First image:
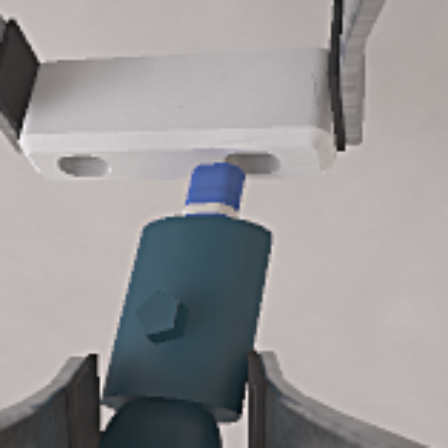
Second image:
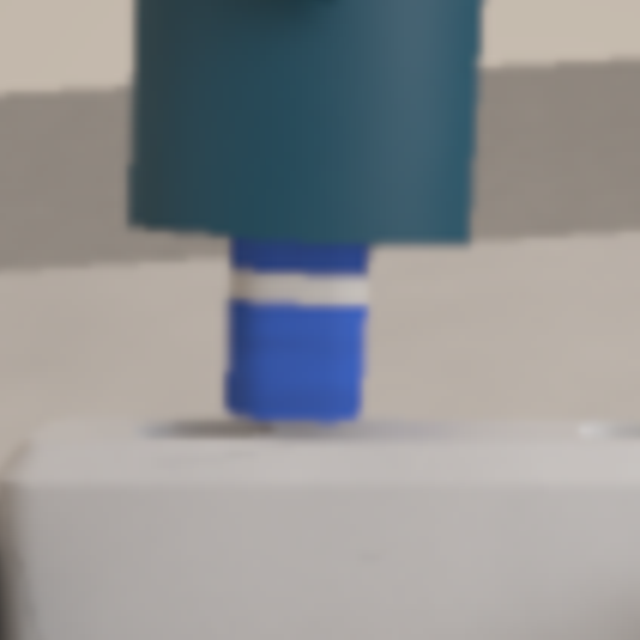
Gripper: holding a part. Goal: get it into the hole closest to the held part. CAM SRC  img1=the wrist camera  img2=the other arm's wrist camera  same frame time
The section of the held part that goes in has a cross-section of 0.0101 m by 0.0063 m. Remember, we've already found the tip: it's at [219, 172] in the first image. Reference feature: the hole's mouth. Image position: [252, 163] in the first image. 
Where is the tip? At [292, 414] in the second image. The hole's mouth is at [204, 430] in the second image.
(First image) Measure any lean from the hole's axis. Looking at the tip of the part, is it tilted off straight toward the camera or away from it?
Toward
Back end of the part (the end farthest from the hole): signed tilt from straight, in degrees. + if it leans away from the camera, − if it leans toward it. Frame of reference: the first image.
2°
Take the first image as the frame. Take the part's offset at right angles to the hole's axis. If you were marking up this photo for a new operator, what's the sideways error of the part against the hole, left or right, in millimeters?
Left, 5.7 mm
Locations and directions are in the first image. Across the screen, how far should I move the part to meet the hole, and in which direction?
5.7 mm to the right
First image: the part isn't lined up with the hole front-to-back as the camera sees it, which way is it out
back, away from the camera
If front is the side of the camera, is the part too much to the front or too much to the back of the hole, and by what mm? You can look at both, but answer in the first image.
Too much to the back, 2.9 mm.
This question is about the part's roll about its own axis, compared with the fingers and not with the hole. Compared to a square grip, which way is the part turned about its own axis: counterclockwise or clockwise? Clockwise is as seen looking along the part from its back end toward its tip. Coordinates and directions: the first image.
Counterclockwise
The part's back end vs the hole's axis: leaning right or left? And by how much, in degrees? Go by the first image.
3° left
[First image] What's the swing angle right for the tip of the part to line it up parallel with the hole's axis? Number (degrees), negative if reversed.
-3
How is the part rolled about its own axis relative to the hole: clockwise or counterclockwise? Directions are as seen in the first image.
Counterclockwise
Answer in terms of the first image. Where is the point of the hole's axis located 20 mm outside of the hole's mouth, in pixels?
[239, 261]
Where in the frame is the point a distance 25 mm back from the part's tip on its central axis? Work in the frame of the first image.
[193, 296]
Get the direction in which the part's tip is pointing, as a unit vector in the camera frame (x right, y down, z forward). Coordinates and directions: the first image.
[0.18, -0.91, 0.38]
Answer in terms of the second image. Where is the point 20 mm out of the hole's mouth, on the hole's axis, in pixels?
[197, 150]
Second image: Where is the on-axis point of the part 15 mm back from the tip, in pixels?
[302, 208]
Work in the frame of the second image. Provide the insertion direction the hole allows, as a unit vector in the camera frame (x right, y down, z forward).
[0.00, 0.99, 0.15]
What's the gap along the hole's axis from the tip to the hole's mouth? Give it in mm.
0.9 mm
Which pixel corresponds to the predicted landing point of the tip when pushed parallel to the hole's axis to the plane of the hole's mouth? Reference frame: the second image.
[293, 426]
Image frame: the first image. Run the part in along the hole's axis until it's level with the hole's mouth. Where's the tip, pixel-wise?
[219, 168]
